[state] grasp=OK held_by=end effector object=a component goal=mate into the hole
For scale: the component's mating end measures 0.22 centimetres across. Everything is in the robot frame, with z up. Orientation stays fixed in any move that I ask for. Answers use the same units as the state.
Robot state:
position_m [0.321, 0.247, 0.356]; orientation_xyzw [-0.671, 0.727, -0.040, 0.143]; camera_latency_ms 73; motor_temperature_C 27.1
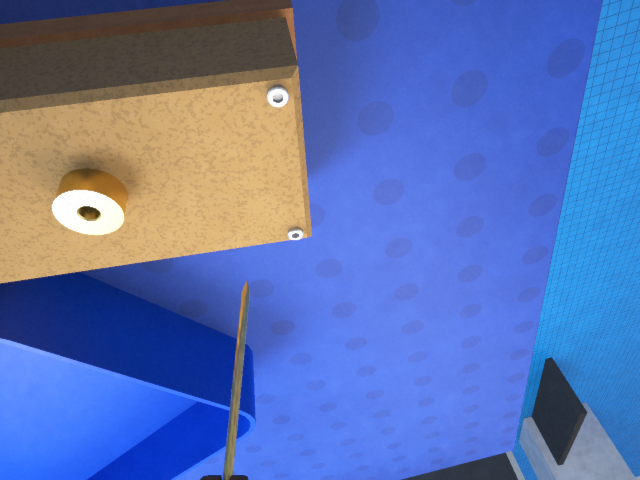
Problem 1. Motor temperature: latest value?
27.1 C

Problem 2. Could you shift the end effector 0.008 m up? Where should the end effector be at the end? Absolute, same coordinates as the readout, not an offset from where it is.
[0.321, 0.247, 0.364]
